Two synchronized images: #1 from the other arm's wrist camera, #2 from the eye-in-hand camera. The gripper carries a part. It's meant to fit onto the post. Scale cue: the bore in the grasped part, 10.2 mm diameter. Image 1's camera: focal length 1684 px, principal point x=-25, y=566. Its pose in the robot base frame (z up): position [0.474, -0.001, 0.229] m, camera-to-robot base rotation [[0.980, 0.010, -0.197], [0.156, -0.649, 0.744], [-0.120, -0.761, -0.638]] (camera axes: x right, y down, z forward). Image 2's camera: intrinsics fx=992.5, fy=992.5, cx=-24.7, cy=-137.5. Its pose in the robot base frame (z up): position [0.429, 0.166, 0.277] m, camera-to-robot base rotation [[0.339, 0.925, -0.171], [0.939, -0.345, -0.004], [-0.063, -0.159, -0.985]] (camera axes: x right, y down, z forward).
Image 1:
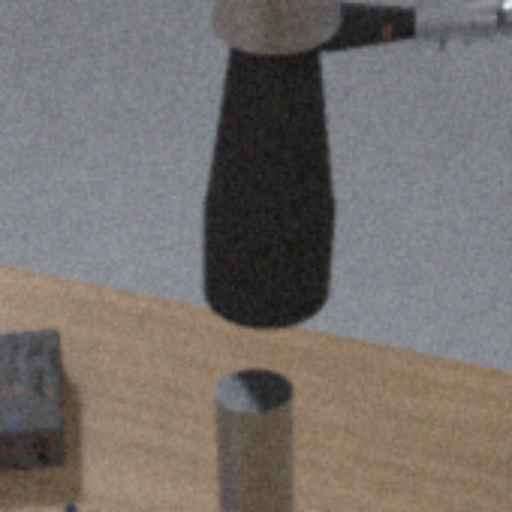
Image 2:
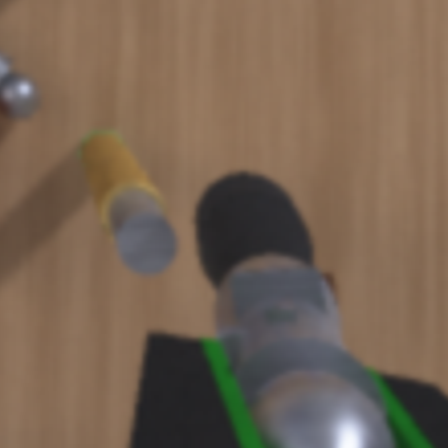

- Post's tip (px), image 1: x=253, y=390
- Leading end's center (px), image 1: x=266, y=290
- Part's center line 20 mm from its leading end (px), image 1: x=270, y=156
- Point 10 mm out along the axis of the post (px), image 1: x=252, y=320
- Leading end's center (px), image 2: x=246, y=223
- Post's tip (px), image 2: x=147, y=243
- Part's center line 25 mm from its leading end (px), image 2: x=264, y=279
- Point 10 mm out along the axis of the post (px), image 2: x=154, y=258
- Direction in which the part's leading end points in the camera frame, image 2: [0.18, 0.07, 0.98]
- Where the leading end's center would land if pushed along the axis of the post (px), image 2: x=240, y=217
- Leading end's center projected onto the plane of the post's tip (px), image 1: x=266, y=322
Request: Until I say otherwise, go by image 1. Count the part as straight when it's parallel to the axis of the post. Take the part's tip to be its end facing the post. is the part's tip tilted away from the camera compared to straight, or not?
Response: yes
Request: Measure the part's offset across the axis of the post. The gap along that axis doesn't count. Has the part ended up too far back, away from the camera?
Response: Yes
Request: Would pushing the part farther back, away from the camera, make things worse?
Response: Yes
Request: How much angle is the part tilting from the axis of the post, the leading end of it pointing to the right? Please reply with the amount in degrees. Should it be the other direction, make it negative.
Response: -2.1
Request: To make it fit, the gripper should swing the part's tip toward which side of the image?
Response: Right
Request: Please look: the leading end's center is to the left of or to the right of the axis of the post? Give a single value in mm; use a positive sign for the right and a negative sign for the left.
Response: 1.7
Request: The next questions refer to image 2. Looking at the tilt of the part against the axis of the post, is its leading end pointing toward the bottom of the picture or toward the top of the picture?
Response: Up
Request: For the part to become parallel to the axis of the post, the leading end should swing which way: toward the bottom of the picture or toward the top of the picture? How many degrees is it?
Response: 4.9 degrees down
